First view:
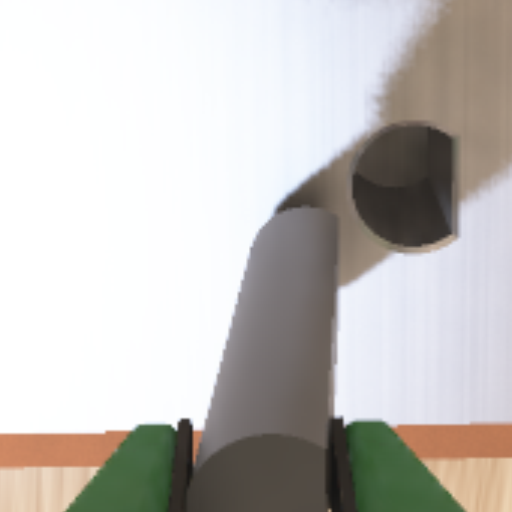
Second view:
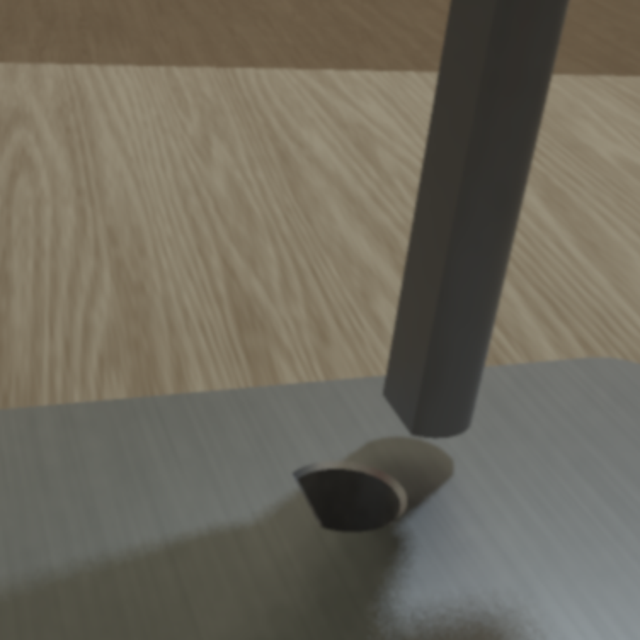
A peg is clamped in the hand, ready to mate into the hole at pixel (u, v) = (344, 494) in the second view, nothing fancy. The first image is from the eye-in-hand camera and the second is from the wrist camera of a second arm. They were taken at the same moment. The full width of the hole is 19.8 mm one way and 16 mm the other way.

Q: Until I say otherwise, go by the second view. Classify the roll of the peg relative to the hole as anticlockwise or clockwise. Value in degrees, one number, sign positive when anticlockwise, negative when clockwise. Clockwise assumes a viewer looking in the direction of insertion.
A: -0.7
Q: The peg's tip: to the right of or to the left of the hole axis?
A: right
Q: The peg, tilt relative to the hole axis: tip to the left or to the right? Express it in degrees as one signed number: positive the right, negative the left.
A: -2.3
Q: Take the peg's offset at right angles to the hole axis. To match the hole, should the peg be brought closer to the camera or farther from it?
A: Closer
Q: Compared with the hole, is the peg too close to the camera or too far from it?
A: Too far
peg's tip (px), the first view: (306, 263)
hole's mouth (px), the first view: (414, 187)
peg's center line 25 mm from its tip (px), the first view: (300, 309)
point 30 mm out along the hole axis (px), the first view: (431, 231)
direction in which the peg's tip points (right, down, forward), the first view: [0.00, -0.35, 0.94]
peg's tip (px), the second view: (422, 412)
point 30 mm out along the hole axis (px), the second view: (361, 337)
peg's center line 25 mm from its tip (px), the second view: (449, 281)
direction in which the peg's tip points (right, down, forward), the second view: [-0.11, 0.81, 0.58]
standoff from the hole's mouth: 9 mm
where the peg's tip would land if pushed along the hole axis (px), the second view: (416, 454)
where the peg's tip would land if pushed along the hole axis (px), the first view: (305, 249)
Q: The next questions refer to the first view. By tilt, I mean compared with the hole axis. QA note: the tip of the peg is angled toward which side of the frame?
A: Right
